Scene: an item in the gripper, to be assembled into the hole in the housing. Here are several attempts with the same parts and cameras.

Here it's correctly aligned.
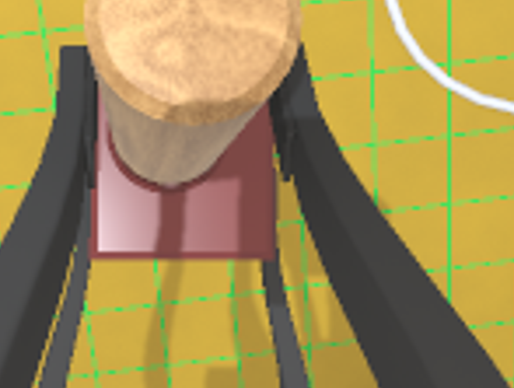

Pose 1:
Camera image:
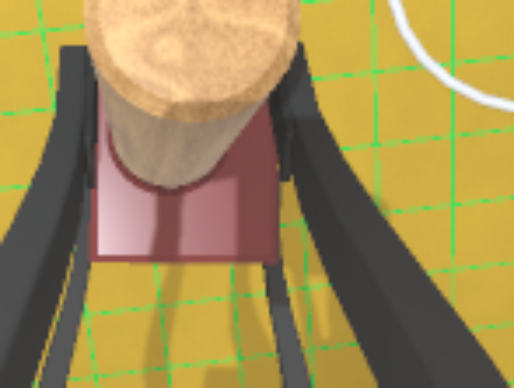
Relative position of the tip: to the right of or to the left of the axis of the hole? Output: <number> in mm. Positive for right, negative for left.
0.0

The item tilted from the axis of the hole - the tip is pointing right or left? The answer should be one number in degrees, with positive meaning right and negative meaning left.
0

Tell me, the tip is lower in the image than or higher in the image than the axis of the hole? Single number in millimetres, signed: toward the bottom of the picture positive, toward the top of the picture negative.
0.0
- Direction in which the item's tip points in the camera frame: [-0.06, 0.15, 0.99]

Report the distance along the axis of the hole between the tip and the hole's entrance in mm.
Can't tell exactly from nearly end-on: about 0 to 25 mm. A look from the side would settle it.

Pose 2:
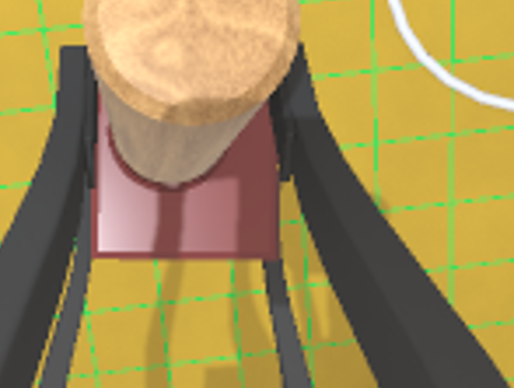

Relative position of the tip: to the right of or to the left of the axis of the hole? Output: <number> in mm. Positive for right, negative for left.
0.0

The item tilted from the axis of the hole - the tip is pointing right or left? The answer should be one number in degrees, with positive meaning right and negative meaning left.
0

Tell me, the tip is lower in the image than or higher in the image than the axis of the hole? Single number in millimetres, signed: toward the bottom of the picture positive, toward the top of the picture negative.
-0.1
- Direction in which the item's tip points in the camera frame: [-0.05, 0.14, 0.99]

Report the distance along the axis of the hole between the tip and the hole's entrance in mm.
Can't tell exactly from nearly end-on: about 2 to 27 mm. A look from the side would settle it.
